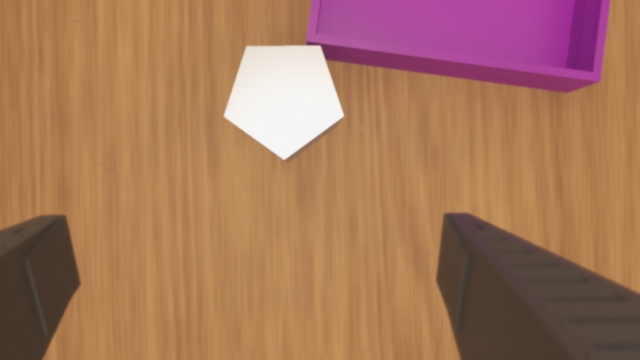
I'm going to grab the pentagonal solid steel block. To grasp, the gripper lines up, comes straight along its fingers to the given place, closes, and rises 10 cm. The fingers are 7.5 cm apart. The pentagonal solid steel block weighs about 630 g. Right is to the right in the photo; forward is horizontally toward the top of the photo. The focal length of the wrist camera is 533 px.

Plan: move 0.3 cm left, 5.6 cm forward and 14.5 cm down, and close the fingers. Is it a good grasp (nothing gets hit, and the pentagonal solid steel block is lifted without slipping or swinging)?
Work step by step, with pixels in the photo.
Open fingertips: (201, 94) and (358, 94)
Their height above the table: 2.6 cm
Way in: clear.
The fingers overlap it by 2.4 cm from their tips.
Width at the pads: 5.2 cm
Once gripped, the pads press on it head-on.
Weight: about 630 g
Center of mass: (285, 104)
The pads can hold that.
Answer: Yes.

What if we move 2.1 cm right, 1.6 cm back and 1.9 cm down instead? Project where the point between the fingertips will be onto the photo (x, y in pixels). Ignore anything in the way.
(350, 304)

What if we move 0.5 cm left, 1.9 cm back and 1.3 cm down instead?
(239, 325)

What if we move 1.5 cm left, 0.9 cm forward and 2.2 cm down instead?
(205, 200)

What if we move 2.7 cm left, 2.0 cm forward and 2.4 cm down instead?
(157, 157)

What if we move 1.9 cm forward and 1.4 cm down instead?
(263, 160)

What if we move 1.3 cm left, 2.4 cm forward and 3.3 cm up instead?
(146, 111)

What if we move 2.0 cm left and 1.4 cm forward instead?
(159, 179)

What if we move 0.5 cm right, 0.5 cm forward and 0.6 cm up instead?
(279, 227)
